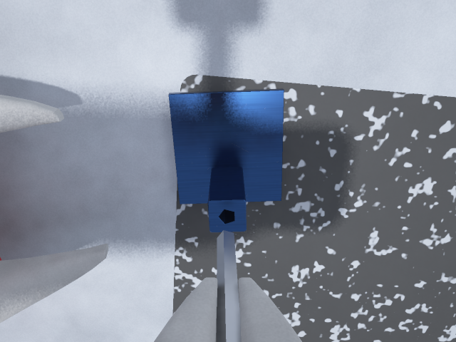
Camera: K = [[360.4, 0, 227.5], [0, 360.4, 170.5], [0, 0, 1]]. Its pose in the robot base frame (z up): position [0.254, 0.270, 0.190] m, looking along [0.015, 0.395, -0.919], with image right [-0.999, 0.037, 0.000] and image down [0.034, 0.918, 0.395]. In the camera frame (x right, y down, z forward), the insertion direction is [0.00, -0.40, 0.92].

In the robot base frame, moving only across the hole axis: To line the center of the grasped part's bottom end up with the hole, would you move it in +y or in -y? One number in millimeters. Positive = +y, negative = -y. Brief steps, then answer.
Move right ≈ 0.4 mm, along [-1.00, 0.04, 0.00]
Move away from the camera ≈ 0.5 mm, along [0.04, 1.00, 0.00]
y: 0.4 × 0.04 + 0.5 × 1.0 = 0.5 mm
Final answer: 0.5
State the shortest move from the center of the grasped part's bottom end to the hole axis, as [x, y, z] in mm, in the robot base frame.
[-0.4, 0.5, 0.0]
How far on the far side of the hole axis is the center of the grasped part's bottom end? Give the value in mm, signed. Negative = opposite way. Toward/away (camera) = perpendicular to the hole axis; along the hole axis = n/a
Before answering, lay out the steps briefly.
Tip at (226,237), hole at (227,216)
Gap along the axis ≈ 17.6 mm
Pushed straight in, it lands at (226,215)
Its miss has a component of 1.0 px toward the camera
Scale that way ≈ 1.86 px/mm
Offset = 1.0 / 1.86 = 0.5 mm
Final answer: -0.5
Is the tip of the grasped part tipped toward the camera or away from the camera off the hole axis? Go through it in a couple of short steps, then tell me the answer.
If it were straight, the grasped part would be seen about 34° from end-on
It's seen about 32° from end-on
Its tail end leans 34 - 32 = 2° toward the camera, so its tip points away from the camera
Final answer: away
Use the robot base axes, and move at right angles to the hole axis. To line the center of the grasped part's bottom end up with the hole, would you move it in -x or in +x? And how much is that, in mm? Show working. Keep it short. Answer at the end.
Move right ≈ 0.4 mm, along [-1.00, 0.04, 0.00]
Move away from the camera ≈ 0.5 mm, along [0.04, 1.00, 0.00]
x: 0.4 × -1.0 + 0.5 × 0.04 = -0.4 mm
Final answer: -x, 0.4 mm
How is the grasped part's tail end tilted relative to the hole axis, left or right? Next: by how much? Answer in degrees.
right, 1°
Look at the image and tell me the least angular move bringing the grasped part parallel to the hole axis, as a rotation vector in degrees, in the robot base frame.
[-1, 1, 0]
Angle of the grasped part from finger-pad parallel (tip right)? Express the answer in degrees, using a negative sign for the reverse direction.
-1
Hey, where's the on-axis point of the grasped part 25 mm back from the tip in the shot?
(227,274)
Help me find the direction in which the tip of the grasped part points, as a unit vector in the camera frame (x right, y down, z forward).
[-0.02, -0.37, 0.93]
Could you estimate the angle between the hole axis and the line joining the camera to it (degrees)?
31°
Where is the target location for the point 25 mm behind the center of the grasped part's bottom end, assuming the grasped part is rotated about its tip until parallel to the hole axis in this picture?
(226,276)
